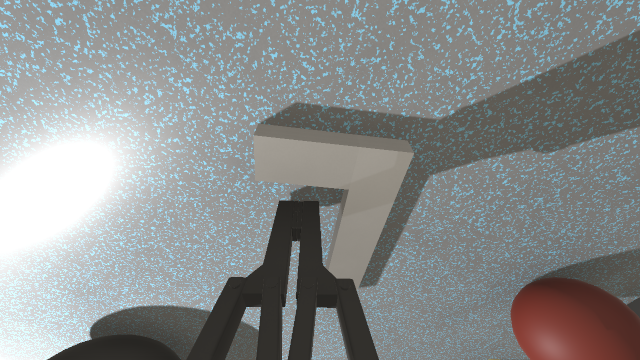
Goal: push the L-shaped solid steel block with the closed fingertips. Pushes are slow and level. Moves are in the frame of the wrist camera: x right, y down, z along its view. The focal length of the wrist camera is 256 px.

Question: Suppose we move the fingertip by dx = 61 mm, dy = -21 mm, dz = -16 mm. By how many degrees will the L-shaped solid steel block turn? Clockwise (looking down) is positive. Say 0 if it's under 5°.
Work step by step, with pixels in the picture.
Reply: The push goes from (299, 207) to (412, 171).
In the picture, it goes mostly right.
The center of mass is at (344, 222).
The push's line passes above the center of mass.
Pushing right, above the center of mass, turns it clockwise.
Answer: 28

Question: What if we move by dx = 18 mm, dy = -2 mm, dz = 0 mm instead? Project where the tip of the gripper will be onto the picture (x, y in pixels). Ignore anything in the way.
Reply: (329, 204)

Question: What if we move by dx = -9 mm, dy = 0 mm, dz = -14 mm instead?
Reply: (279, 210)

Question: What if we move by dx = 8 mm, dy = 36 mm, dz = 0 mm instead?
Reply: (312, 268)
